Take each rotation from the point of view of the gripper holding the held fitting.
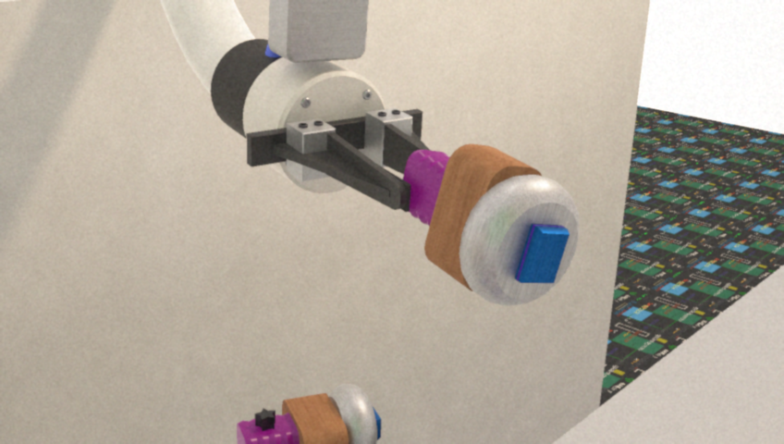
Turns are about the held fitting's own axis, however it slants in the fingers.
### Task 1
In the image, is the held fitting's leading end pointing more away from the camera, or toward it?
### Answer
Toward
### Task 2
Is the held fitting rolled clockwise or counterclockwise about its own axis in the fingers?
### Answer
Counterclockwise
